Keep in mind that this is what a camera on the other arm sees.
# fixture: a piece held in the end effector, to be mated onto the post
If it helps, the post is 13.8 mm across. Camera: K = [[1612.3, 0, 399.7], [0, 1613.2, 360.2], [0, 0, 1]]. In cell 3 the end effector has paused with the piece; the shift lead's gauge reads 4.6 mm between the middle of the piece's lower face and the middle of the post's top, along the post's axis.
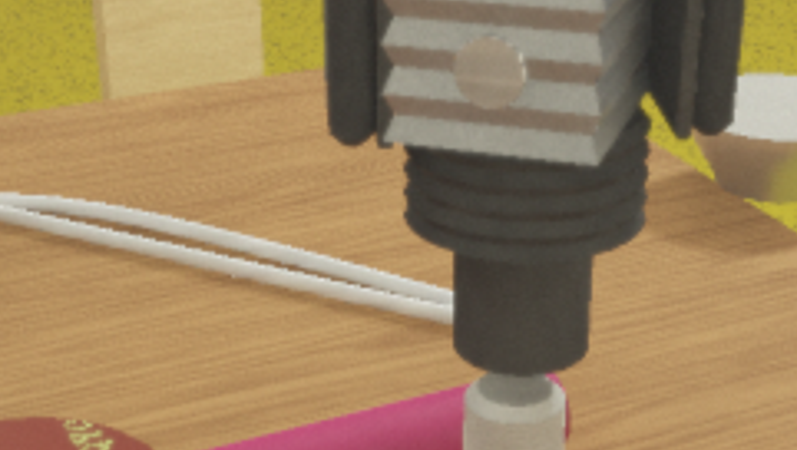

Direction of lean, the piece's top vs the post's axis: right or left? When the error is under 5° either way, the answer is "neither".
neither
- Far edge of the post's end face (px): (516, 368)
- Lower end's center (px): (520, 345)
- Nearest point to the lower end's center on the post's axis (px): (516, 357)
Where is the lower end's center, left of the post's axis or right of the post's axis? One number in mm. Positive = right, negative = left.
+0.5
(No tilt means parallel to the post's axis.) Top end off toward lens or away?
away
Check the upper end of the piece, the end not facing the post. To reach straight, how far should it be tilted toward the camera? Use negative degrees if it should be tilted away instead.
2°
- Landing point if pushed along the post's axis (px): (519, 375)
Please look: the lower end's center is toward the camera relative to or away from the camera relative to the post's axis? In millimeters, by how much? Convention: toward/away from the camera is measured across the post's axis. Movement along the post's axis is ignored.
Away, 3.2 mm
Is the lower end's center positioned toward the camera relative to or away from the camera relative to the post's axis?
Away
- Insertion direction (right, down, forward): [0.00, 0.87, 0.49]
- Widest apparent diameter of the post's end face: 77 px
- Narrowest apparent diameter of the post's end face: 38 px
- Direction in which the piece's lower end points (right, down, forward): [0.01, 0.89, 0.46]
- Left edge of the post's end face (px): (477, 385)
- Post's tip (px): (515, 386)
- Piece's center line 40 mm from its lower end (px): (528, 57)
